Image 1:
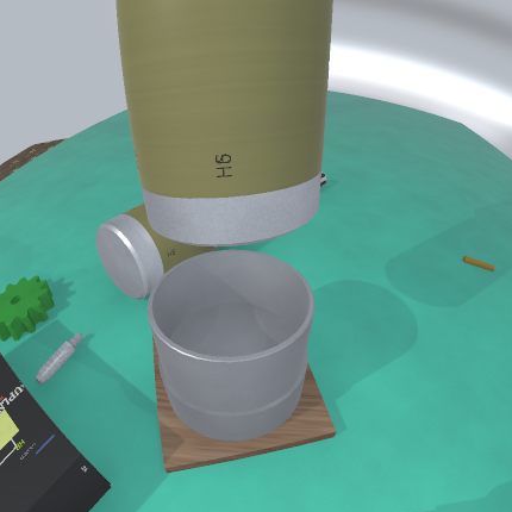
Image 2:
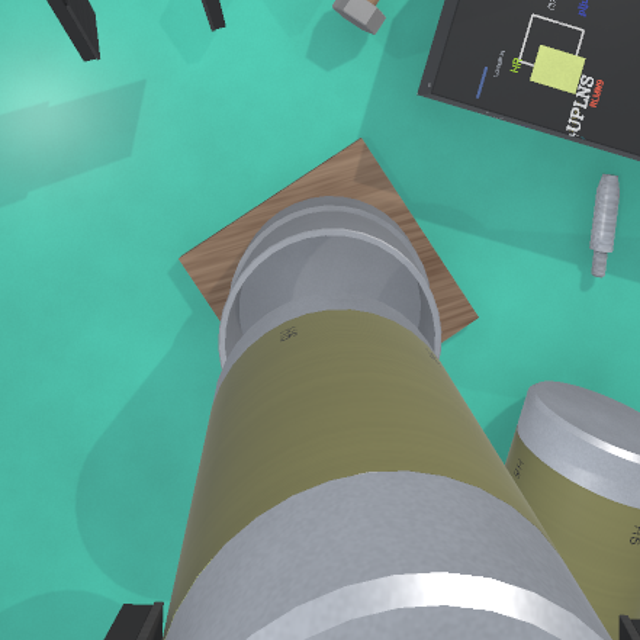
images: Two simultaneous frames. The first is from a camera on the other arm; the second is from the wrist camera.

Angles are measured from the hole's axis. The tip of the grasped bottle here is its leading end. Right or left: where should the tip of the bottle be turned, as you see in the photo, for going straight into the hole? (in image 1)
left
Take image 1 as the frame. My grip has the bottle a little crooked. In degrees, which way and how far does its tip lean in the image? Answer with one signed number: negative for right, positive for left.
-3.8°
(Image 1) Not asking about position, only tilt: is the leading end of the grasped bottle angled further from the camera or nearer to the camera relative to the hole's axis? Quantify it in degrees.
nearer, 1.9°
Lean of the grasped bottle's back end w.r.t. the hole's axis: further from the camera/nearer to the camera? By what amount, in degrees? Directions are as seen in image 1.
further, 1.9°
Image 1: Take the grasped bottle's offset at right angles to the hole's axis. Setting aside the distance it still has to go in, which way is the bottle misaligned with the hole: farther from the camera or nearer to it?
Farther
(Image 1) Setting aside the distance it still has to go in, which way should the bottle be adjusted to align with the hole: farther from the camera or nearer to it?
Nearer
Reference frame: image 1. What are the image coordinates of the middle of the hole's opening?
(230, 295)
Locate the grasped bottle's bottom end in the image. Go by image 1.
(233, 206)
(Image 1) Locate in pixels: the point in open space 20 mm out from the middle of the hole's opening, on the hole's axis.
(229, 256)
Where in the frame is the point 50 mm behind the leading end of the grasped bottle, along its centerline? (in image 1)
(226, 66)
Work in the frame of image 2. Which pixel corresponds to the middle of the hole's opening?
(330, 340)
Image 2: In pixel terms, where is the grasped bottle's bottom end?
(330, 405)
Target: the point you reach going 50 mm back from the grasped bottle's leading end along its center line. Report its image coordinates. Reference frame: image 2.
(351, 523)
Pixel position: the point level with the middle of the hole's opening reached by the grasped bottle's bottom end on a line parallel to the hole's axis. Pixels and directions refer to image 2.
(330, 350)
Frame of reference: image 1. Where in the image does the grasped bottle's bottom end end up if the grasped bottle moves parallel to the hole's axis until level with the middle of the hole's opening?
(233, 290)
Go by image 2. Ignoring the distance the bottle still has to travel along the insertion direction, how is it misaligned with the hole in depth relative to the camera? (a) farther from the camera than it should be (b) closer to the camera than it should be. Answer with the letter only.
a
